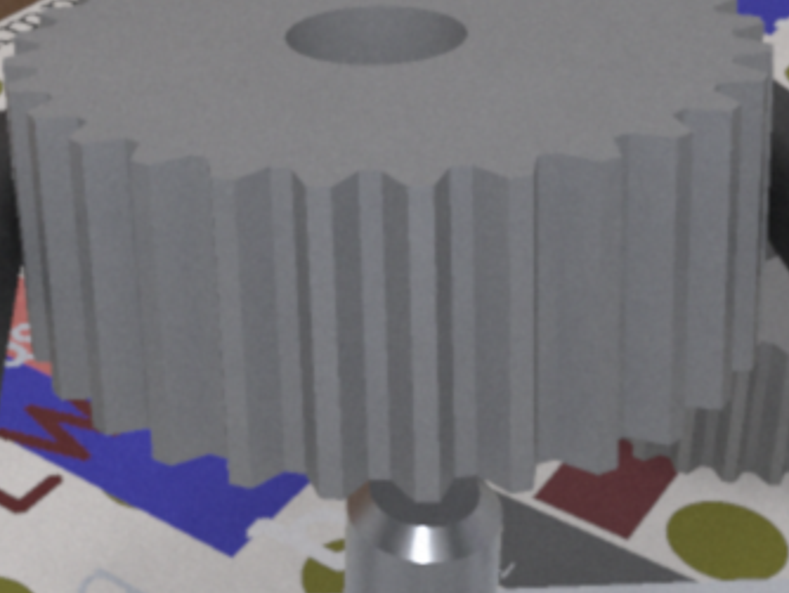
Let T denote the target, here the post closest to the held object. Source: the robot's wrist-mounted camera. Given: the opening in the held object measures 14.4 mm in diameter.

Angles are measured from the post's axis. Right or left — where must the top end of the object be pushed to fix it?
It must be pushed to the right.
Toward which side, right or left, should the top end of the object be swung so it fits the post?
right
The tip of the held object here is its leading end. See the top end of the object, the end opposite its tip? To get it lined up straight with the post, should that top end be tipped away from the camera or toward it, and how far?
Toward the camera, 7 degrees.
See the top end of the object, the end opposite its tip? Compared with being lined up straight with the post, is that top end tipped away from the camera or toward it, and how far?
Away from the camera, 7 degrees.
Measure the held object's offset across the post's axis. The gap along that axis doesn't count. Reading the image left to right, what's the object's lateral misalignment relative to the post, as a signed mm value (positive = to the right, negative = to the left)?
-4.1 mm
